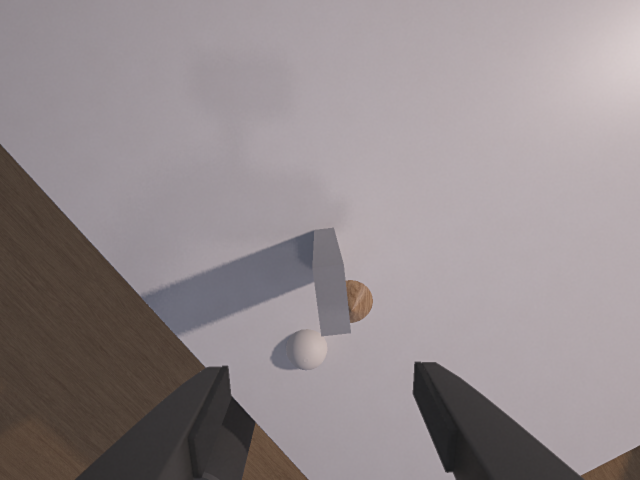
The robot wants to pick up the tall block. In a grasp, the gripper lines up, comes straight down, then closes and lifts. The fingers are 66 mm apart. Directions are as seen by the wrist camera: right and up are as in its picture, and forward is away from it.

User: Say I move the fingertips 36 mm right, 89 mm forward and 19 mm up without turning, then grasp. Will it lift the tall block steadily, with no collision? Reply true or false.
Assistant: false

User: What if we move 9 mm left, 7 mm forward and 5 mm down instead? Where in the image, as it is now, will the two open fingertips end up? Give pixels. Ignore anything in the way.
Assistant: (211, 386) and (383, 382)
